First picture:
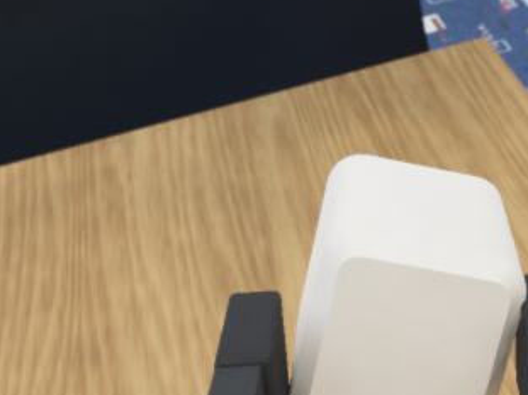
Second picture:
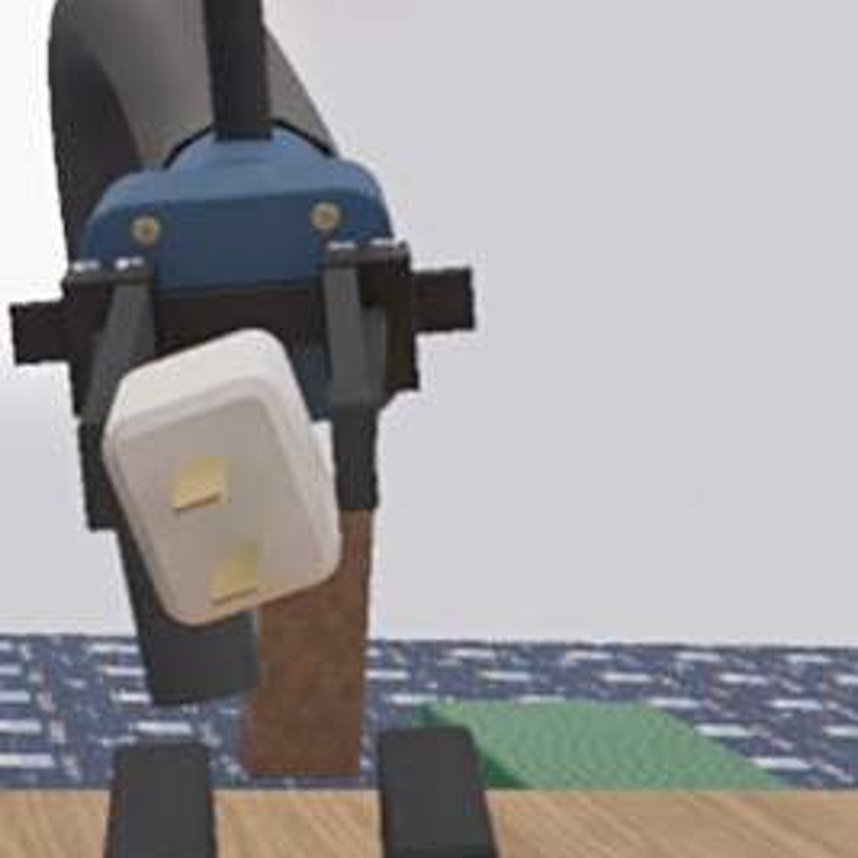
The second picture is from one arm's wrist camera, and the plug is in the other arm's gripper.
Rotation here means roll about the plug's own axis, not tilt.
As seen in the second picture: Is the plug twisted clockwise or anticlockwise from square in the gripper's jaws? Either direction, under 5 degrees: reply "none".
anticlockwise
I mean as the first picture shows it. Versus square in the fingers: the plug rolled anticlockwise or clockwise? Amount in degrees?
16 degrees clockwise
